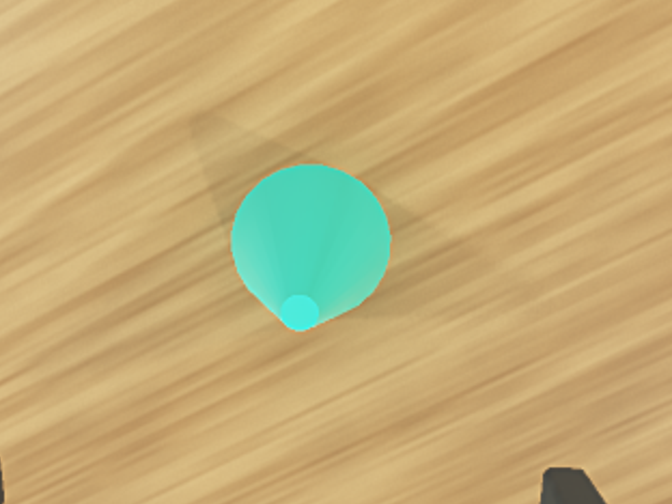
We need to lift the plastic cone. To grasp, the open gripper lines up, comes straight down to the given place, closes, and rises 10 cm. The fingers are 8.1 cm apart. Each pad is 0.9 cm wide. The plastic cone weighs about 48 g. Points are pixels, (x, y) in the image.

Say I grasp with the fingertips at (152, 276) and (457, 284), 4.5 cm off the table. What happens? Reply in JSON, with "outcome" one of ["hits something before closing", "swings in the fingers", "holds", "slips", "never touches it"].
{"outcome": "holds"}
